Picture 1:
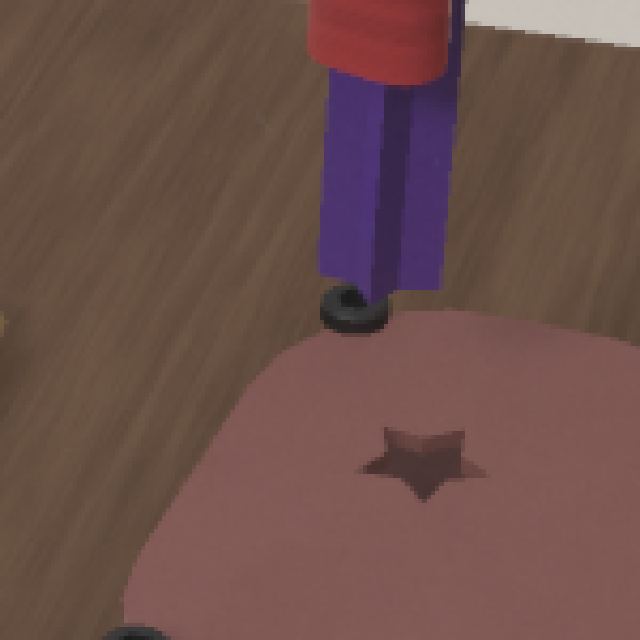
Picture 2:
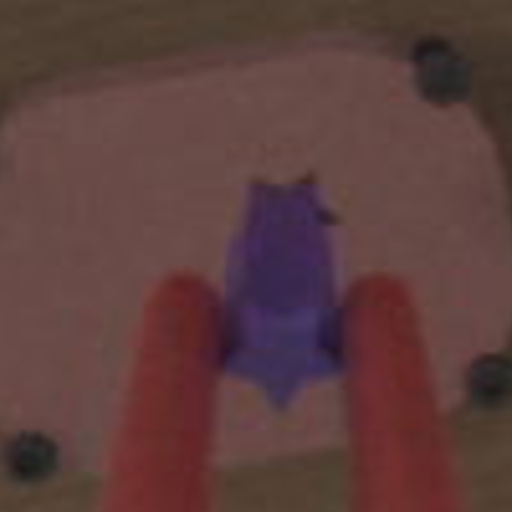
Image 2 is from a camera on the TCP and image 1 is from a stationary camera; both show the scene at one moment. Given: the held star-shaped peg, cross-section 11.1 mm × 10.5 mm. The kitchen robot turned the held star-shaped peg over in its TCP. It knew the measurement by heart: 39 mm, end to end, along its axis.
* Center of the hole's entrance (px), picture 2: (291, 216)
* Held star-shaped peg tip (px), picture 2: (280, 222)
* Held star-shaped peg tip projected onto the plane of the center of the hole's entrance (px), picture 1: (369, 450)
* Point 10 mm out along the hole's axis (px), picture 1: (431, 370)

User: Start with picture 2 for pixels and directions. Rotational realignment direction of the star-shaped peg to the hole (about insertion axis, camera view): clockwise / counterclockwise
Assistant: counterclockwise

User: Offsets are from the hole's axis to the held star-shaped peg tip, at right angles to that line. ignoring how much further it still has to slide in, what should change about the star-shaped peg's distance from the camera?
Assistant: make it farther

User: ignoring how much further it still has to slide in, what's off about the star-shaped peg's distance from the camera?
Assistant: it's too close
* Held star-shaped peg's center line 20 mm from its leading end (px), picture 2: (280, 282)
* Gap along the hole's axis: 19 mm
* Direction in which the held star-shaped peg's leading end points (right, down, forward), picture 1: [0.03, 0.73, 0.68]
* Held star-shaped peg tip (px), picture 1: (382, 271)
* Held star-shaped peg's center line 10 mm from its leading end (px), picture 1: (389, 172)
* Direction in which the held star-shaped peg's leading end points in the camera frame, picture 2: [-0.01, -0.28, 0.96]

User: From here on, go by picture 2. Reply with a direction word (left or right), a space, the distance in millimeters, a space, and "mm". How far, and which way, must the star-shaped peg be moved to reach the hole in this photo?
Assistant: right 1 mm
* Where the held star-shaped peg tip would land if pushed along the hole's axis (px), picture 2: (281, 175)
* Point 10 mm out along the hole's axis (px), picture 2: (291, 241)
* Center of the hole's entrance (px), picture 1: (423, 460)
